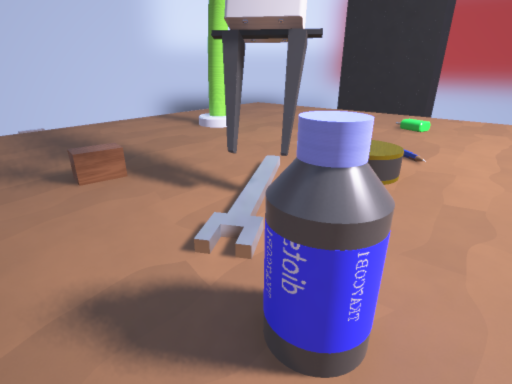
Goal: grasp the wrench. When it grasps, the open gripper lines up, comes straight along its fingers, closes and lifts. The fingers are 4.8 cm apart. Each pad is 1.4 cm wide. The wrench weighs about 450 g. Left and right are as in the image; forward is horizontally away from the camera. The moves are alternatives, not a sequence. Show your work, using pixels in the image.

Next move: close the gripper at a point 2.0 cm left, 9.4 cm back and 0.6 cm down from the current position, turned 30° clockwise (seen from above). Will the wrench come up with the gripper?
Open fingertips: (209, 187) and (255, 204)
Their height above the table: 3.7 cm
Way in: clear.
Between the pads: nothing. They close 2.5 cm short of it.
Answer: No

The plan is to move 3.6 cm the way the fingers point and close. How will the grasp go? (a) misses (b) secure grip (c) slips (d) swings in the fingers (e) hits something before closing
Open fingertips: (232, 187) and (278, 191)
Their height above the table: 1.0 cm
Way in: clear.
The fingers overlap it by 0.5 cm from their tips.
Width at the pads: 1.8 cm
Once gripped, the pads press on it head-on.
Weight: about 450 g
Center of mass: (254, 193)
The pads can hold that.
Answer: b
